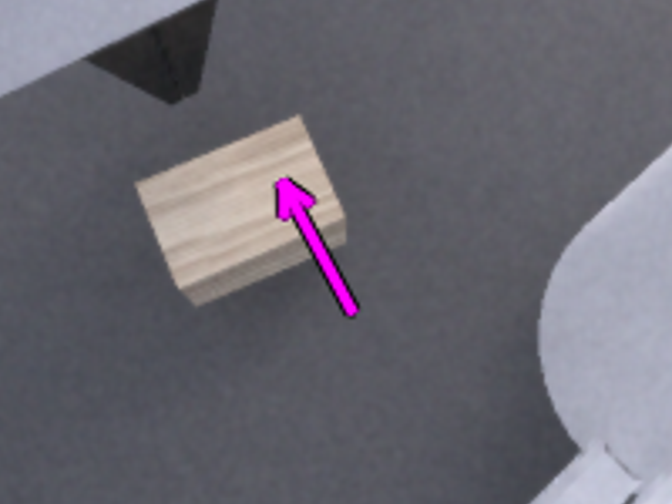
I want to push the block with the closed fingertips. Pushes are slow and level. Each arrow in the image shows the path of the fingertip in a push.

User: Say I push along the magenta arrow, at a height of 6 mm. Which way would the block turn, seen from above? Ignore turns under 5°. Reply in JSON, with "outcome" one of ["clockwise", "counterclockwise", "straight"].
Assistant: {"outcome": "counterclockwise"}
